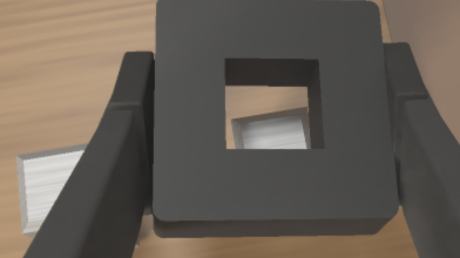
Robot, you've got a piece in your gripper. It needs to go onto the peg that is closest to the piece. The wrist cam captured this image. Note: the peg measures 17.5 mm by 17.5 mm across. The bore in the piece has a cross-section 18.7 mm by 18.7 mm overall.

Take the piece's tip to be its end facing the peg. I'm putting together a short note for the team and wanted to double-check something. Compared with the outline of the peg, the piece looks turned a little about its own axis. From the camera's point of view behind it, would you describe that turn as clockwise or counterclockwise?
Clockwise
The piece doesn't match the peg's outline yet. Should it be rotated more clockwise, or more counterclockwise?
It should be rotated more counterclockwise.
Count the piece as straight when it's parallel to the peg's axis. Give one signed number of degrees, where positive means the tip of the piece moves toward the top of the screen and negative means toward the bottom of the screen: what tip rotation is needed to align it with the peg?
5.5
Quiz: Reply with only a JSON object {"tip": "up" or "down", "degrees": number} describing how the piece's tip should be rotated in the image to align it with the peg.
{"tip": "up", "degrees": 5.5}
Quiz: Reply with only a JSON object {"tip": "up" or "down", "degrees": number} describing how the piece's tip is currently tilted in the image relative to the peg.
{"tip": "down", "degrees": 5.5}
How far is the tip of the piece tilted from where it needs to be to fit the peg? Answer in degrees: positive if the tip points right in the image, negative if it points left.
-7.2°
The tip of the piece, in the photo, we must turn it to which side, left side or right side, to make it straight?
right
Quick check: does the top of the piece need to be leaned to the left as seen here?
Yes.
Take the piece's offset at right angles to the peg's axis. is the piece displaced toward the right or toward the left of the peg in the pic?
toward the left
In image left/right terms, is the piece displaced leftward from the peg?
Yes
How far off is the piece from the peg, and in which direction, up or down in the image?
1.8 mm up
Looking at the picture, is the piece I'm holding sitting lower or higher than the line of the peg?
higher
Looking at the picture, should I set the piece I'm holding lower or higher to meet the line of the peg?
lower
